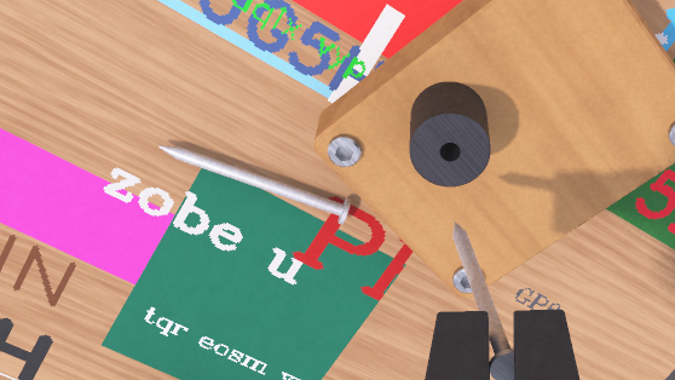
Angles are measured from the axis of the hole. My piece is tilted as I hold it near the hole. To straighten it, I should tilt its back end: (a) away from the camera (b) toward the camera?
b

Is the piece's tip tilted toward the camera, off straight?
Yes.

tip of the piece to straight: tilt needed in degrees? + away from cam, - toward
+3°

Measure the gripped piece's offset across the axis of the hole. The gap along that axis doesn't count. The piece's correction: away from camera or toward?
Toward the camera.

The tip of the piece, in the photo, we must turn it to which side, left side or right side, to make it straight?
right

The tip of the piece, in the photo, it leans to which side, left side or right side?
left
